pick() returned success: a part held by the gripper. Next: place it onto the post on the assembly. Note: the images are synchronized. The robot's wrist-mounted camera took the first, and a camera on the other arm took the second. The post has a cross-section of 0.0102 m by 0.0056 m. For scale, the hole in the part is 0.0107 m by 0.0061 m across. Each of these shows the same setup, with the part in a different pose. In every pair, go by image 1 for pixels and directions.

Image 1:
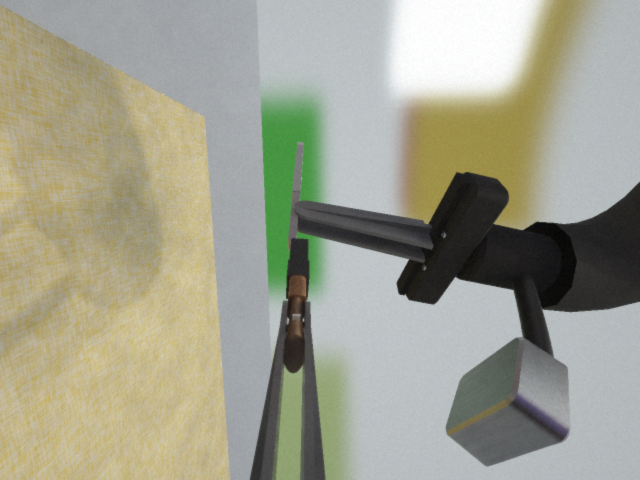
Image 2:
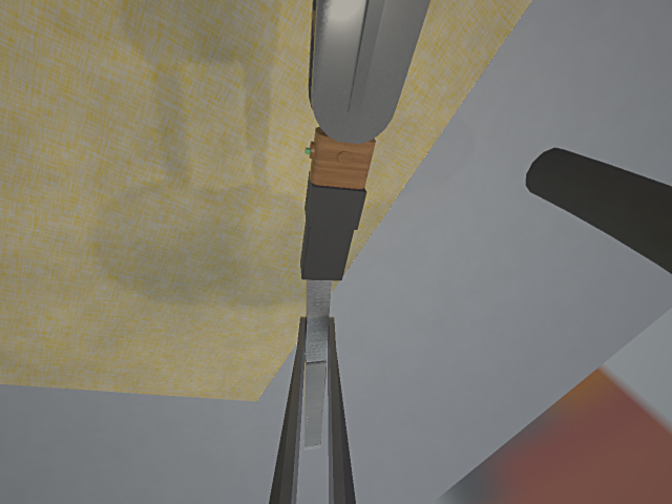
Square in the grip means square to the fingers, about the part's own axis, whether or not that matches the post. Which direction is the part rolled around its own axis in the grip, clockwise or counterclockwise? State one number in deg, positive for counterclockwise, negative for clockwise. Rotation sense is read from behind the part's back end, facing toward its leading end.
0
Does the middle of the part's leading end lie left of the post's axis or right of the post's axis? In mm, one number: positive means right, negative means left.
5.0
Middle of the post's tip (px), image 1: (292, 245)
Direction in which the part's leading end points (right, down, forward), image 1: [-0.05, -0.53, 0.84]

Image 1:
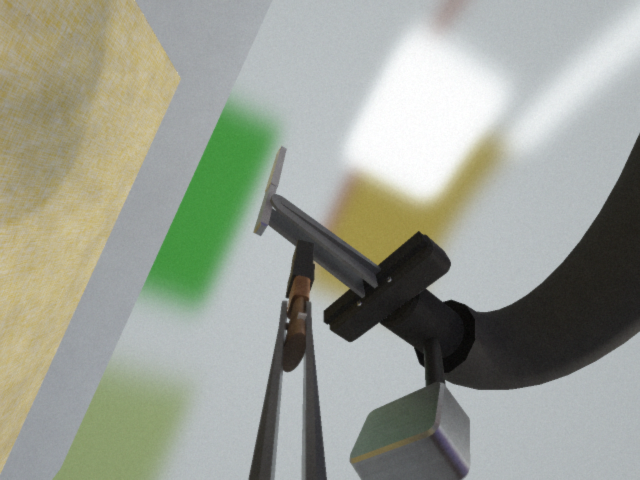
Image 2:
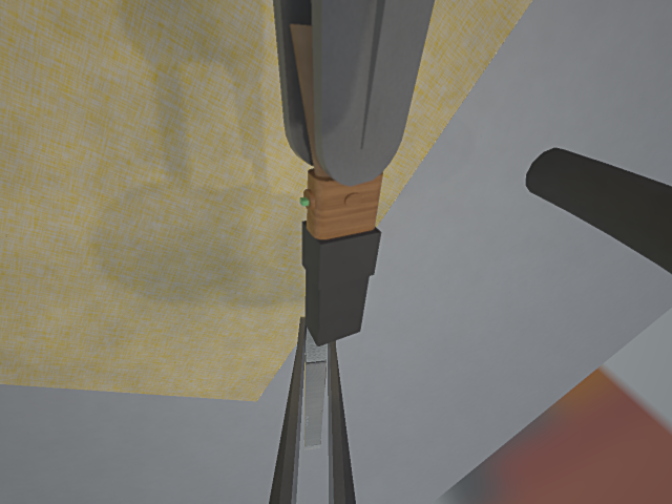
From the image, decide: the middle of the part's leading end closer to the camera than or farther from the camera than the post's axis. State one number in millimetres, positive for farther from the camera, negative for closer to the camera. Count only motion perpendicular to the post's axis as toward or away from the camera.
11.2
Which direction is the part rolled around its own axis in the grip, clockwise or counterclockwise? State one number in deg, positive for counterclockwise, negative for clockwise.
-12
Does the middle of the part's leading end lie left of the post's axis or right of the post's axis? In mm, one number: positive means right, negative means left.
29.2
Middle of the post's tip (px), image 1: (260, 229)
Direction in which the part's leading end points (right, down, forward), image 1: [-0.01, -0.50, 0.86]

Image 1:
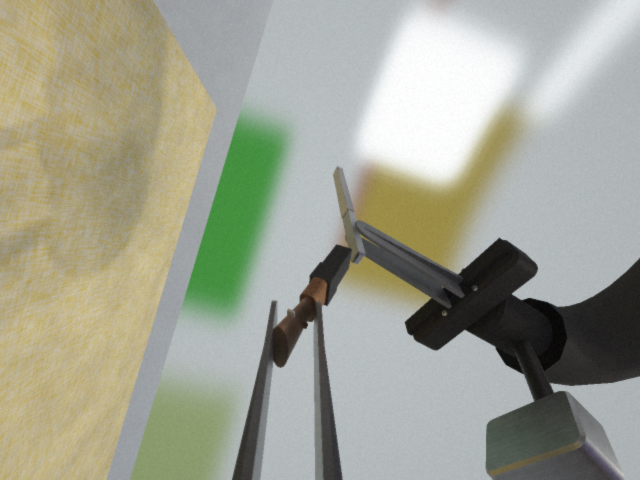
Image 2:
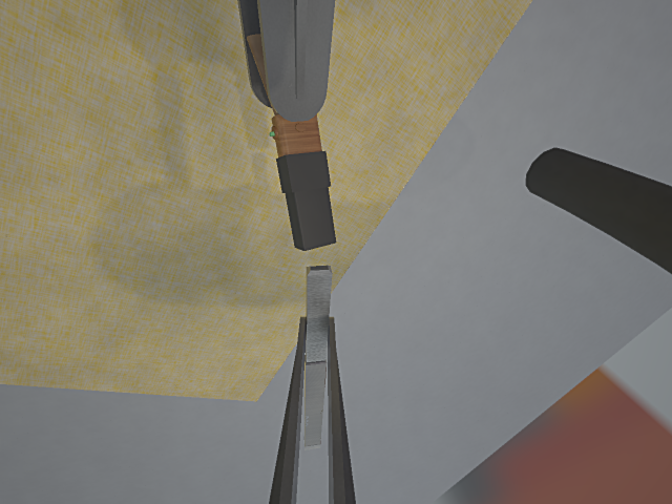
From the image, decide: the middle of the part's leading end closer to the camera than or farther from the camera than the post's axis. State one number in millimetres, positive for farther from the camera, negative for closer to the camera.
-7.1
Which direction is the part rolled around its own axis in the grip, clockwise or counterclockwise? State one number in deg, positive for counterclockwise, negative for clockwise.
0
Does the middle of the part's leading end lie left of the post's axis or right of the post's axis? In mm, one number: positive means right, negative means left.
-9.9
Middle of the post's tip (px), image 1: (358, 259)
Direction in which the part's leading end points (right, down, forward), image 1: [0.39, -0.44, 0.81]

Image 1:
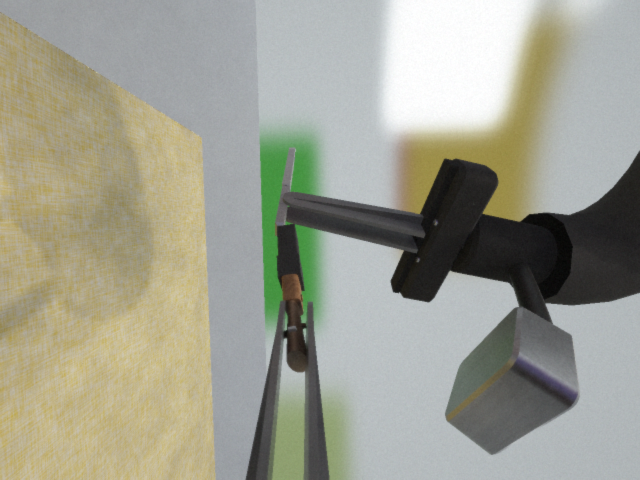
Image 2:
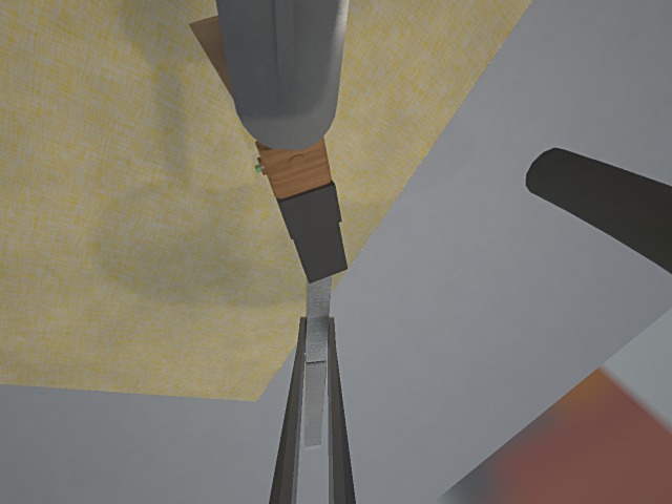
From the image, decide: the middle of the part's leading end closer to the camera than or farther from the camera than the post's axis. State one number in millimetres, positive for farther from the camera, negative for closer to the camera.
-1.9
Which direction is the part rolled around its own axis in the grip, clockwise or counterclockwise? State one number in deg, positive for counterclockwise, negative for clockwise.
10
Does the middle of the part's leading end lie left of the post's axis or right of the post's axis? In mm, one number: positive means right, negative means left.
5.6
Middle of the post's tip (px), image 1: (279, 230)
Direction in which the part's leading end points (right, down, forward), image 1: [-0.14, -0.72, 0.68]

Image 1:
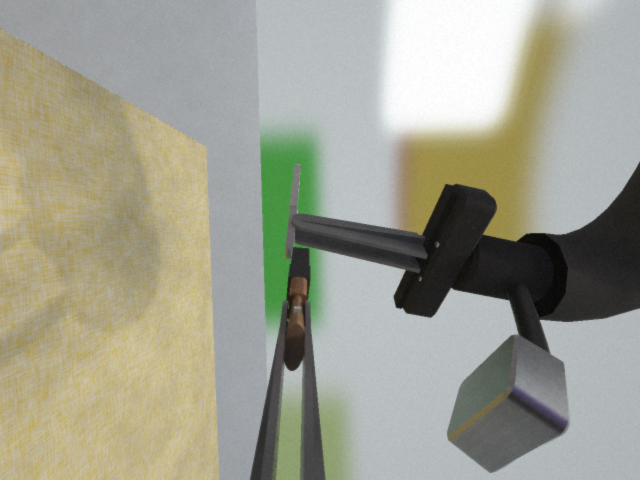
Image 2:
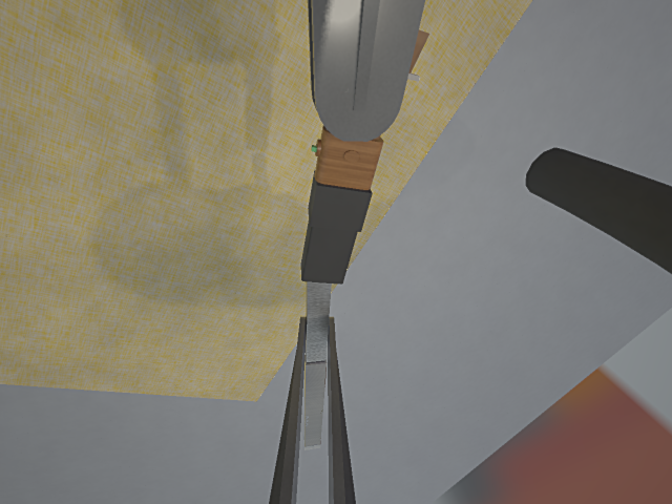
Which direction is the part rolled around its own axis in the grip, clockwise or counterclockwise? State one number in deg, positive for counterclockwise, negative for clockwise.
-2
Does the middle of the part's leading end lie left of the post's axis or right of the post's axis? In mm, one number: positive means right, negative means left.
7.7
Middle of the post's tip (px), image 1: (289, 254)
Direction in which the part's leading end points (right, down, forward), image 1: [-0.04, -0.41, 0.91]
